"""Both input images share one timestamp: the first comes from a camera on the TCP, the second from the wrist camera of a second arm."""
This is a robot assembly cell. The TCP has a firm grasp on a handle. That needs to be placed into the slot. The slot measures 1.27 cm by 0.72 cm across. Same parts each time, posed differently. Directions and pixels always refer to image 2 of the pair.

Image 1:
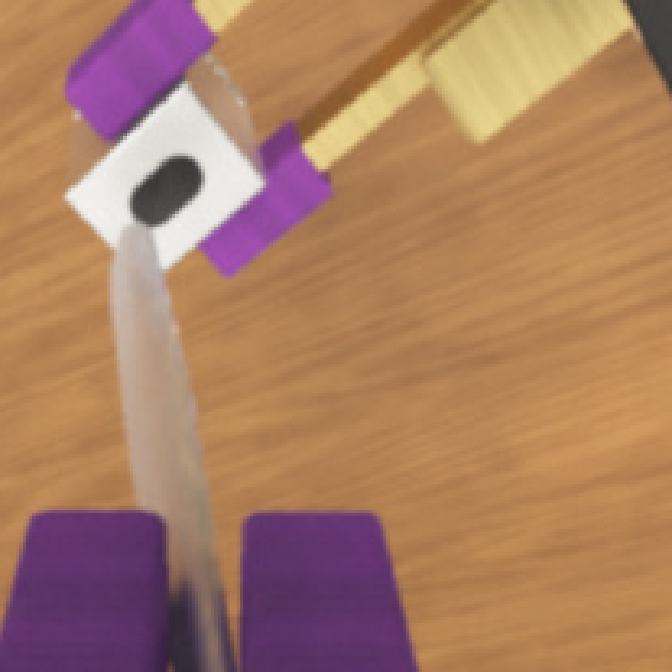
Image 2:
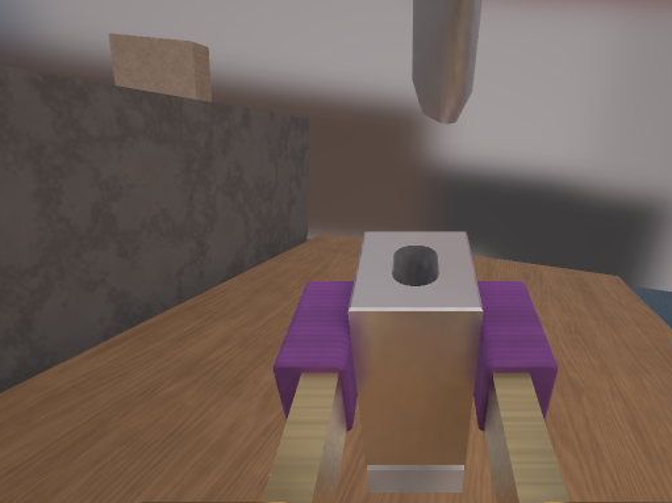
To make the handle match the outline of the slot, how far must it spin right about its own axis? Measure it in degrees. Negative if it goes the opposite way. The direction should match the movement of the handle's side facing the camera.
-33

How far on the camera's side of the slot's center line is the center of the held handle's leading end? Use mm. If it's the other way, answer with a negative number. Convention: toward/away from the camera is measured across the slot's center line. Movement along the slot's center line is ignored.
-4.4

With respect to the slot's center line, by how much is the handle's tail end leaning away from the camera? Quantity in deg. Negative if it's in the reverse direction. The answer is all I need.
-6

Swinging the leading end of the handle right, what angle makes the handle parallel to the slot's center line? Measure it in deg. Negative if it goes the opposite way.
2

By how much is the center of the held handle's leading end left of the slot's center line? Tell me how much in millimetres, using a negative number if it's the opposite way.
-3.1
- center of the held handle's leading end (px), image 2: (439, 116)

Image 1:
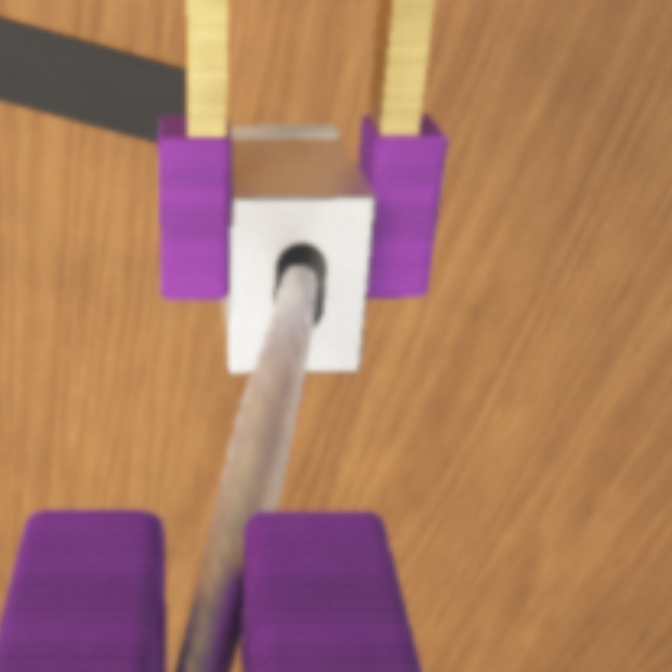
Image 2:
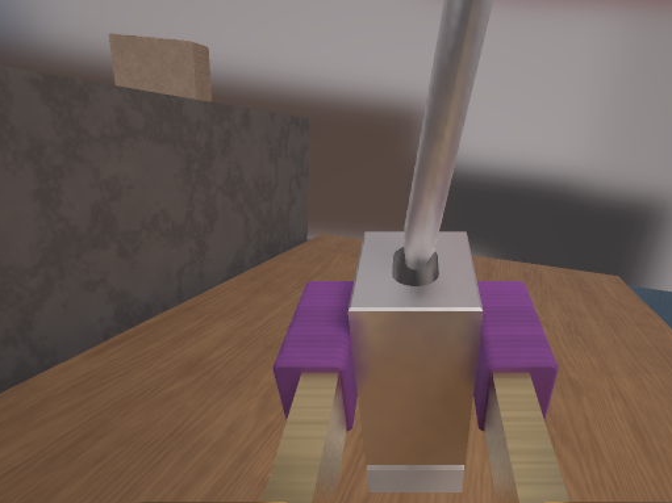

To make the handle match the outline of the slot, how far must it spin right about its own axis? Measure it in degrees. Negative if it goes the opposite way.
0

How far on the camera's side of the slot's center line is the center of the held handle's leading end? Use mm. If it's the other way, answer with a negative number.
-0.8

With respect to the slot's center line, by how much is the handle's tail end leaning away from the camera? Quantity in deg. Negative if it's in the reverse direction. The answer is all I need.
-3

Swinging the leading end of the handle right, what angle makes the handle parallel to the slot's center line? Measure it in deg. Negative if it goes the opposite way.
10

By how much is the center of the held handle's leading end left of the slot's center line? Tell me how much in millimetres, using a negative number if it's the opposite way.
0.1
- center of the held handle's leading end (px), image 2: (414, 259)

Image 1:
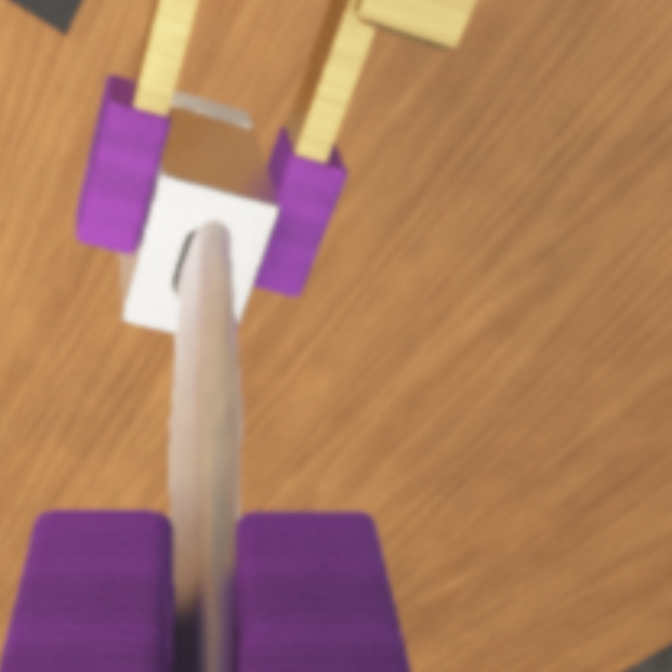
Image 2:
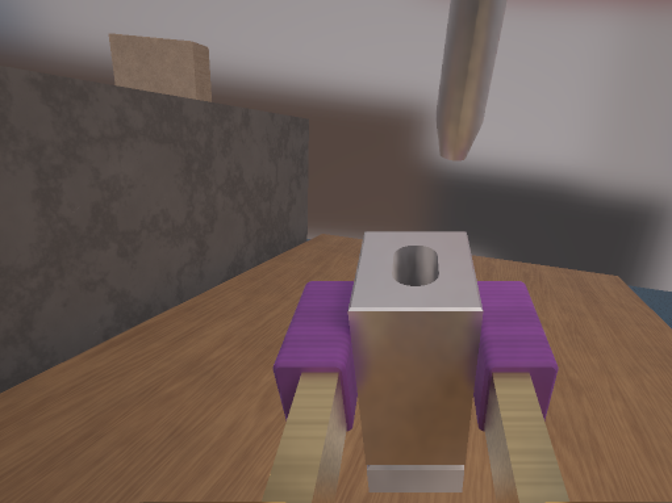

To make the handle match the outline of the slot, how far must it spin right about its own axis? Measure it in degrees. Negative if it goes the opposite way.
5

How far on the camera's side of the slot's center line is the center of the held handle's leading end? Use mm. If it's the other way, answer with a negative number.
10.8

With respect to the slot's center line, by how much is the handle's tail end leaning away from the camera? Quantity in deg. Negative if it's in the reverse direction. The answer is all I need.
-4

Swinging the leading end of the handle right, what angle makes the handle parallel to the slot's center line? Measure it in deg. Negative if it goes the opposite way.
6

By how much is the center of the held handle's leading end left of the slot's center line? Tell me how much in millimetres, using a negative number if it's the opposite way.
-4.5
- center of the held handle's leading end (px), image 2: (453, 150)

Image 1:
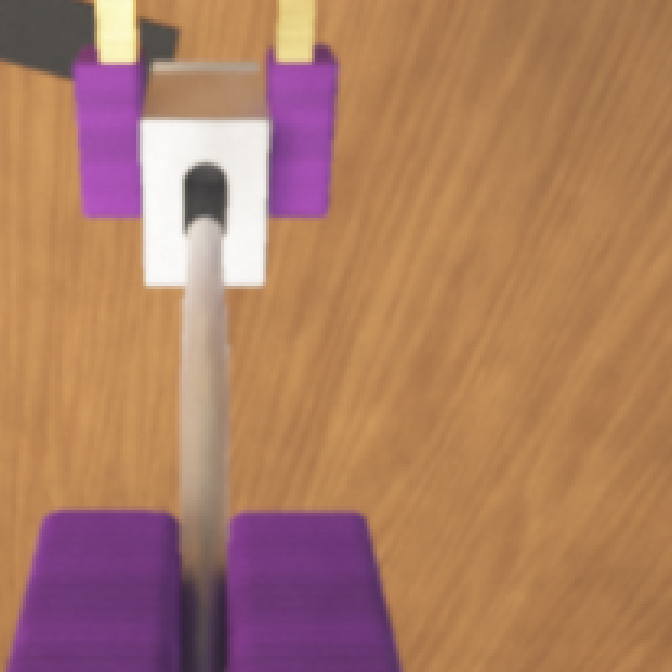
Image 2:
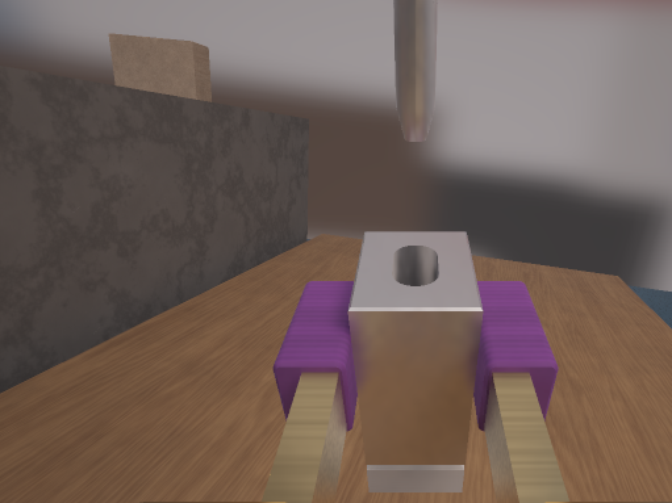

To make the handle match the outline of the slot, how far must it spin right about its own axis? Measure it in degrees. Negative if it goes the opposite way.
0

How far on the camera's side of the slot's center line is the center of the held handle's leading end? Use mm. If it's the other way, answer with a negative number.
0.0

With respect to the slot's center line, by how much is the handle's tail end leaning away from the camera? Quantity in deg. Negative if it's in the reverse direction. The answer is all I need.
0

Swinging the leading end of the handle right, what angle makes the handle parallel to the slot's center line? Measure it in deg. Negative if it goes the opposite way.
0

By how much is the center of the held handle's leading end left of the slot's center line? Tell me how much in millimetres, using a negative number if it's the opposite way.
0.0
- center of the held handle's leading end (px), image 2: (415, 135)

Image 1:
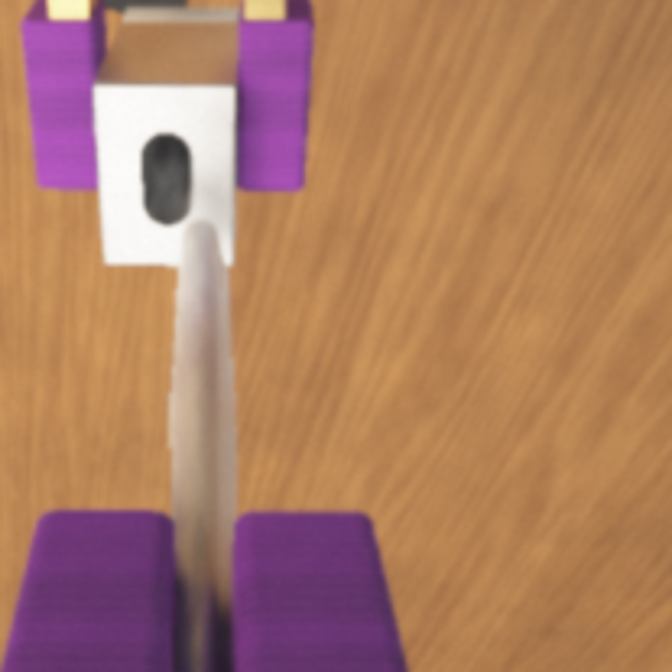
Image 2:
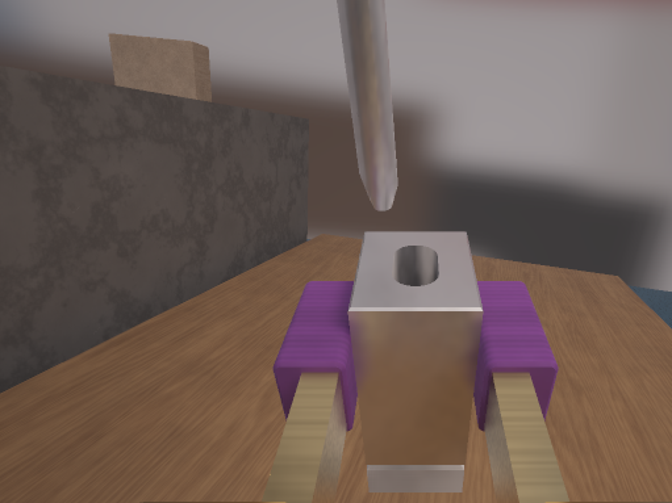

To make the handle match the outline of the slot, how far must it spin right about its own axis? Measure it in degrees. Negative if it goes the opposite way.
-17

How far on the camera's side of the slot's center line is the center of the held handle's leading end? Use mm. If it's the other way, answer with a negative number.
-6.5

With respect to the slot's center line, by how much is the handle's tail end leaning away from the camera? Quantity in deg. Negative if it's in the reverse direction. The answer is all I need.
-4

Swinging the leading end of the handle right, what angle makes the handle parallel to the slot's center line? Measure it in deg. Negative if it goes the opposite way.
-3

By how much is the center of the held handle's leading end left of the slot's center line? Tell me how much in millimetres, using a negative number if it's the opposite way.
5.3
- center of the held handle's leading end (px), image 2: (380, 202)
